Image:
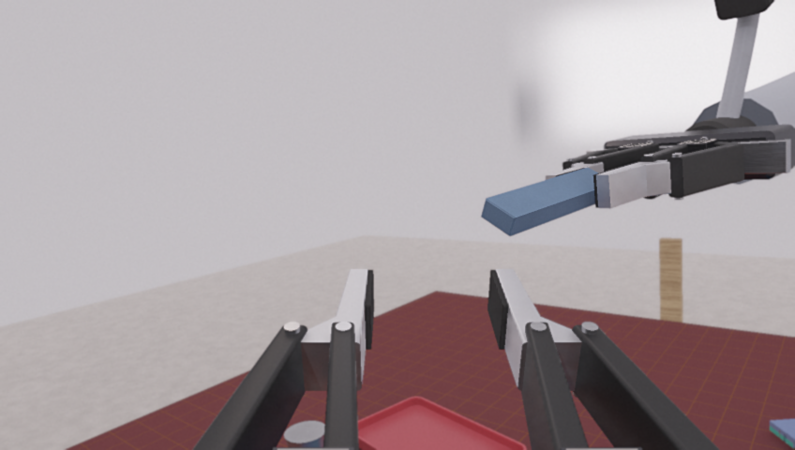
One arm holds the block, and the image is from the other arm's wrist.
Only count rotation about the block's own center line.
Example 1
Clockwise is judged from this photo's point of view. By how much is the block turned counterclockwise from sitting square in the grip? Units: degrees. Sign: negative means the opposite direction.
-26.9

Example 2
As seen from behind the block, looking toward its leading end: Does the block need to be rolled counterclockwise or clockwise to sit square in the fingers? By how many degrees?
26.9° clockwise

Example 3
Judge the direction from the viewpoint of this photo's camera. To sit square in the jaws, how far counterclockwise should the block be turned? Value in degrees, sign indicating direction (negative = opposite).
26.9

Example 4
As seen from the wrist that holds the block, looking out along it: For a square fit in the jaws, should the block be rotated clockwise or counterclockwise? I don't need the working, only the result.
Clockwise
